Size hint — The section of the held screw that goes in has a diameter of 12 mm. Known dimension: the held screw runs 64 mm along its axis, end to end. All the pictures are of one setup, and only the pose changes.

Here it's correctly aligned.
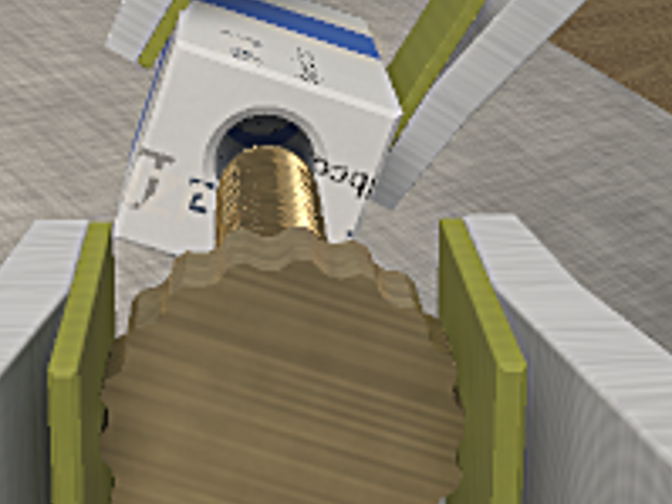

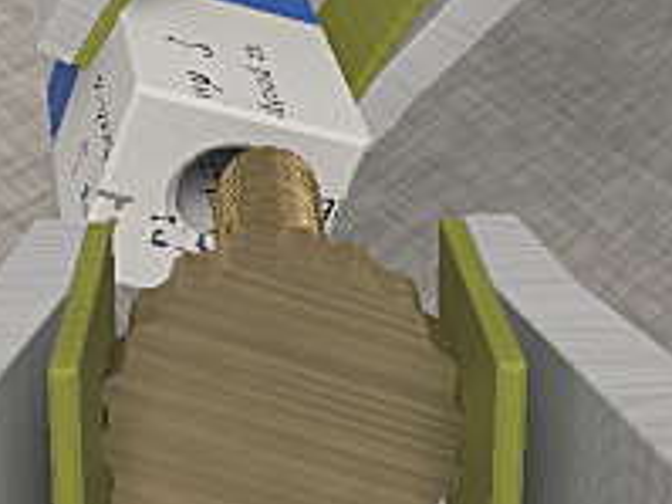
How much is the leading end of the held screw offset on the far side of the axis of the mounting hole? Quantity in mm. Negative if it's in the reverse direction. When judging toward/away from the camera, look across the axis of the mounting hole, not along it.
-0.5
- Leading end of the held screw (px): (267, 193)
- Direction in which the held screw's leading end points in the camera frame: [-0.01, -0.26, 0.96]
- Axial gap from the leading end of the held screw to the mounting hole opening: 1.8 mm

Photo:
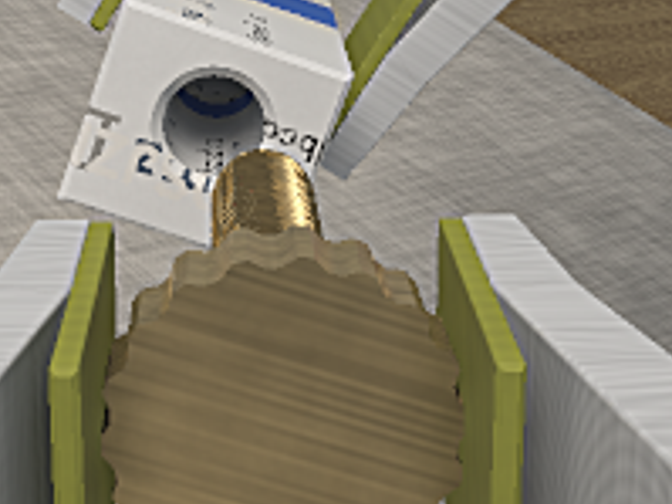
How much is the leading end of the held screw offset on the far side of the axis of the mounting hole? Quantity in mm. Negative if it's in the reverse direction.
5.6
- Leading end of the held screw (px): (262, 196)
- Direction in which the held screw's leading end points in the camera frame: [-0.02, -0.25, 0.97]
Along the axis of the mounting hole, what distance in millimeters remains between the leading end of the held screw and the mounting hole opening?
Can't tell exactly from nearly end-on: roughly 0 to 16 mm. A side view would help.

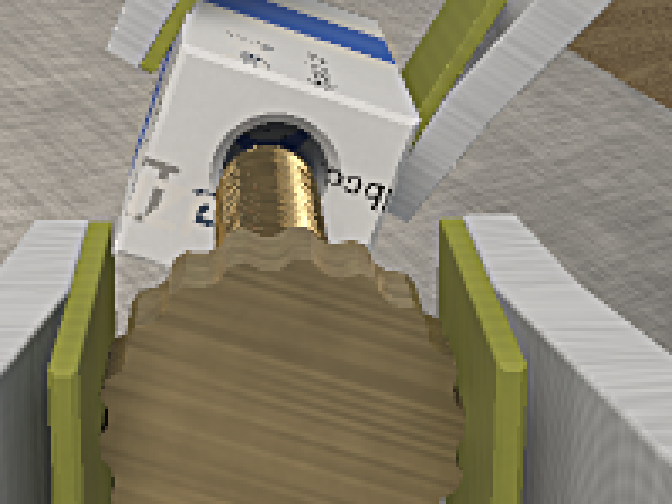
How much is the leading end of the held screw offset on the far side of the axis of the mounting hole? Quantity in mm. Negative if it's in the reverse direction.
1.6
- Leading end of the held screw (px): (267, 193)
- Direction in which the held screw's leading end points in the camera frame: [-0.01, -0.26, 0.96]
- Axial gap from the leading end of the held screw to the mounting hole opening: 1.0 mm

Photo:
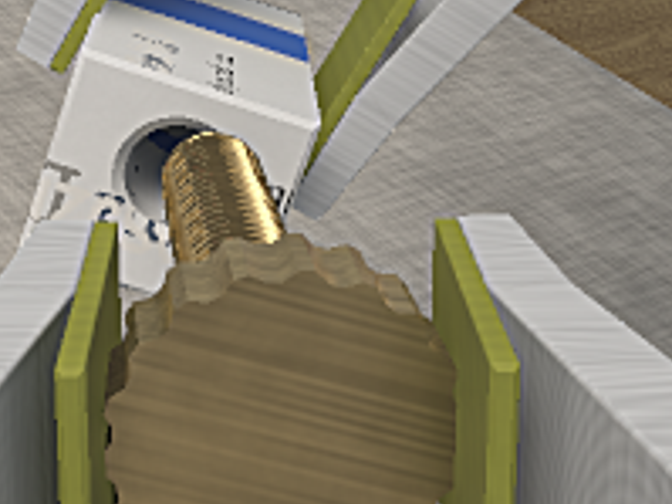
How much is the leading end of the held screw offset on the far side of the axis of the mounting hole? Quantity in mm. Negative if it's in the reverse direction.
-1.0
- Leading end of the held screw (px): (212, 179)
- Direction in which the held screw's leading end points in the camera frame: [-0.11, -0.30, 0.95]
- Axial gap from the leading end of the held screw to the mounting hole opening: 1.9 mm

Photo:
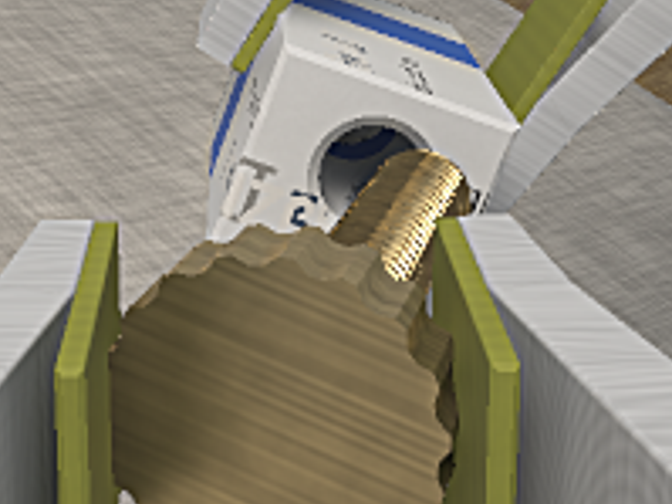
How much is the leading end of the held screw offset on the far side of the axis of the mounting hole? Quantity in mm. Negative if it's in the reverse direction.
3.2
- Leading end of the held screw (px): (421, 197)
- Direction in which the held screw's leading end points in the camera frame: [0.28, -0.25, 0.92]
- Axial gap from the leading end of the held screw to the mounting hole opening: 1.8 mm
